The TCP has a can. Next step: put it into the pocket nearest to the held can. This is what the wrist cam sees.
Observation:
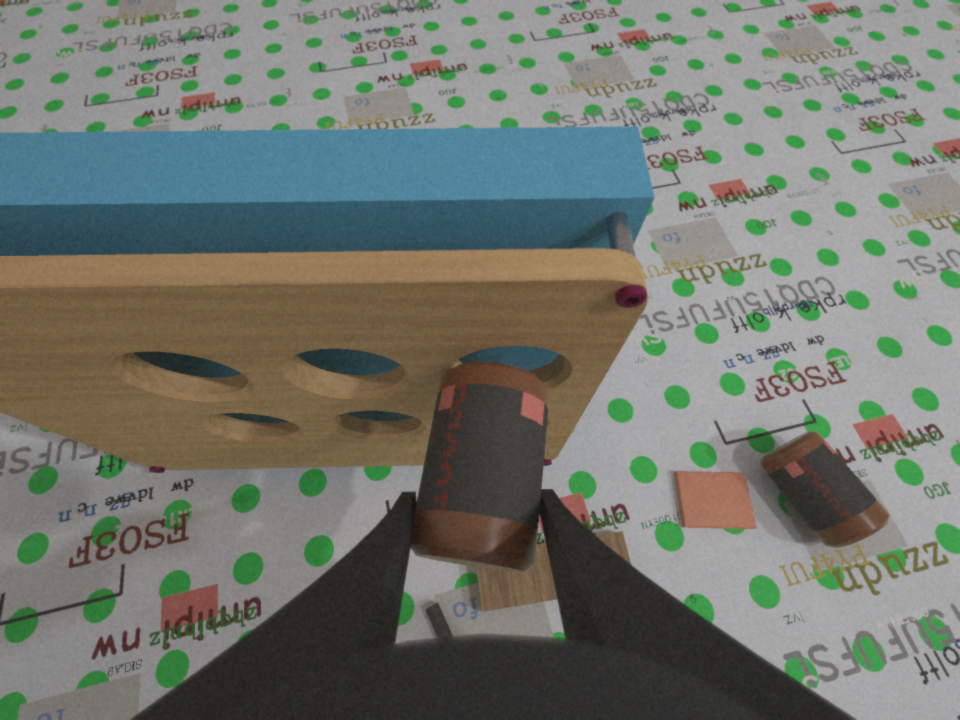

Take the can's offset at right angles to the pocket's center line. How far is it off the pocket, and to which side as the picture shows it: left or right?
4.1 mm to the left

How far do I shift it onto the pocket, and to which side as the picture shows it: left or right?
4.1 mm to the right

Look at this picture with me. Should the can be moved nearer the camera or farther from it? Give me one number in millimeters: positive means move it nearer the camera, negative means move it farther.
-2.4 mm

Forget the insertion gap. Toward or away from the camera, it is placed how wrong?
Too much toward the camera

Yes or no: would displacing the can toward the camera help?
No

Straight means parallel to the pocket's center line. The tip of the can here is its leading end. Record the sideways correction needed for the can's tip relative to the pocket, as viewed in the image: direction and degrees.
Left, 9°

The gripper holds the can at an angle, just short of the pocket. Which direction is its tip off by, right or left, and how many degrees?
Right, 9 degrees
